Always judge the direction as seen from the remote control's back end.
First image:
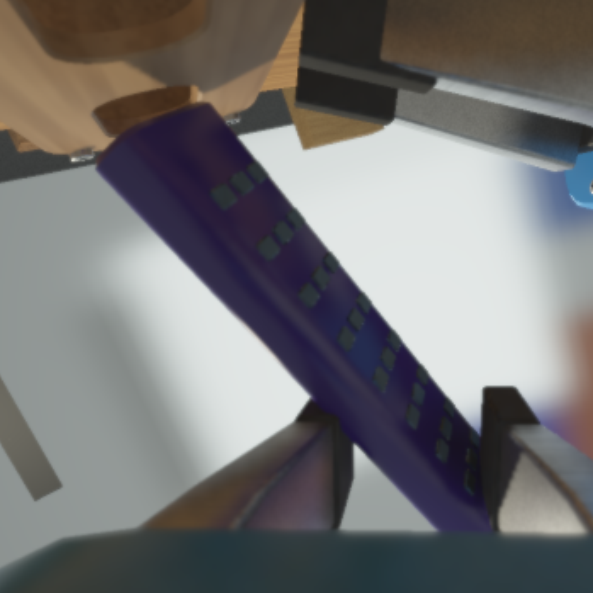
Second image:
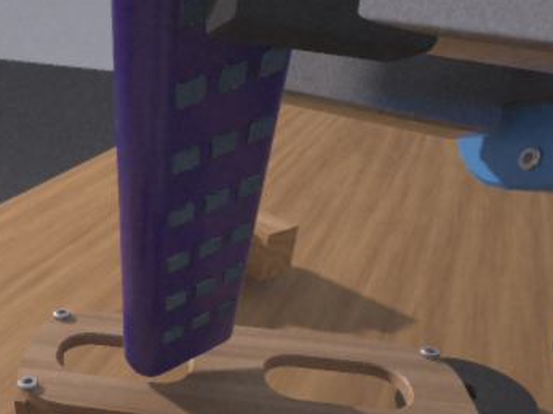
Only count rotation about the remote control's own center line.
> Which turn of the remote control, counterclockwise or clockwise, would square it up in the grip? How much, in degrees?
11° clockwise
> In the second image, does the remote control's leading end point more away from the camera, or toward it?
Away
